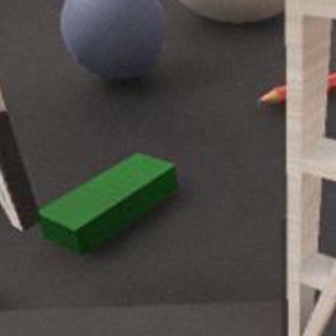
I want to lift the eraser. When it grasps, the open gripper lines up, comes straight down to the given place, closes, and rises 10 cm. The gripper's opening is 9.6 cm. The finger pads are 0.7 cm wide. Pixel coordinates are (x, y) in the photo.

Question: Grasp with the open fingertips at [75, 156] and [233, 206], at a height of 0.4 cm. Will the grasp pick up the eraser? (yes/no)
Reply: yes
